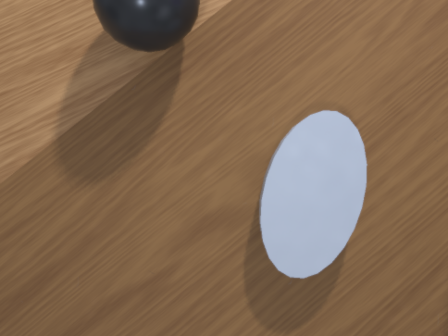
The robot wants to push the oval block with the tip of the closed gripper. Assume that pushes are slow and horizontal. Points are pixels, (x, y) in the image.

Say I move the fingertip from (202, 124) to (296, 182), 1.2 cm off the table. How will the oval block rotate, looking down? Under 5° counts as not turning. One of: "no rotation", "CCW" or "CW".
no rotation
